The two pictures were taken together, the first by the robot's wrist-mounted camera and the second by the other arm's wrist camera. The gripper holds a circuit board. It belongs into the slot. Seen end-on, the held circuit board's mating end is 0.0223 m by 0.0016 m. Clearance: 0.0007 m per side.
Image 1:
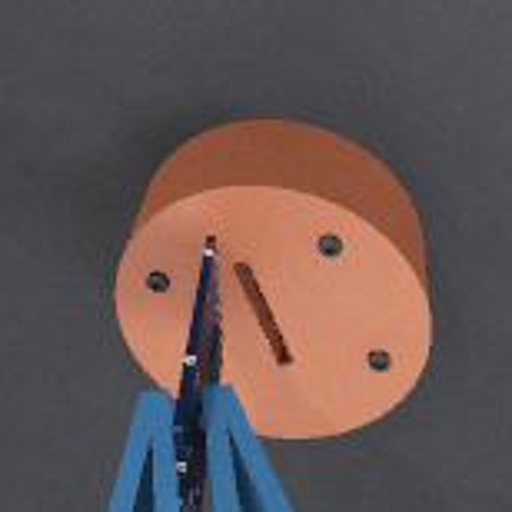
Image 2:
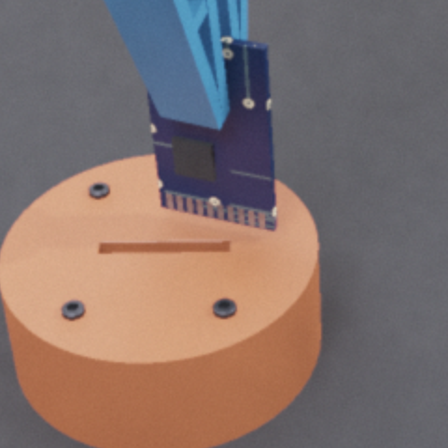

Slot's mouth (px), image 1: (263, 315)
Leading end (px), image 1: (215, 287)
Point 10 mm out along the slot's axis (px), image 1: (257, 357)
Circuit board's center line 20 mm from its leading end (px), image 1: (201, 375)
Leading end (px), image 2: (218, 217)
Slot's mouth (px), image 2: (164, 246)
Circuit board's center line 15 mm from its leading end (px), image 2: (212, 153)
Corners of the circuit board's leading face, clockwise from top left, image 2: (164, 202), (277, 226), (274, 232), (161, 208)
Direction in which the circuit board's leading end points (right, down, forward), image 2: [0.06, 0.82, 0.57]
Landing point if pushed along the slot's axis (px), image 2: (219, 227)
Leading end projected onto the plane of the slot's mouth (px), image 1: (217, 278)

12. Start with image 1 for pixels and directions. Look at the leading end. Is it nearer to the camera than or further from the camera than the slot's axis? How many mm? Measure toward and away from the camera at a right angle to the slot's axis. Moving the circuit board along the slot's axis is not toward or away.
6 mm nearer

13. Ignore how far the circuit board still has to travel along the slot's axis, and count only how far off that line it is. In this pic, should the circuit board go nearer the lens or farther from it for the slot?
Farther

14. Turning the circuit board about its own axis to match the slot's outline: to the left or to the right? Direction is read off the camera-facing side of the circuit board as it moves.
Left

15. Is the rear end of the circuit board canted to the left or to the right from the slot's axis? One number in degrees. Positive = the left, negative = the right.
-2.5

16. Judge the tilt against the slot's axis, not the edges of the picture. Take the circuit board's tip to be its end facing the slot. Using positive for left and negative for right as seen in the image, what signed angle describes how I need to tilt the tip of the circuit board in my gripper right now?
-2.5°

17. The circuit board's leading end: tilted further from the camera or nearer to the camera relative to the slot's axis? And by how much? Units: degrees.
1.4 degrees further

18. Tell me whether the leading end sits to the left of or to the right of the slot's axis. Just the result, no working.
Left

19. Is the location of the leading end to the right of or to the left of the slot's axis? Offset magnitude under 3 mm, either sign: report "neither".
Left
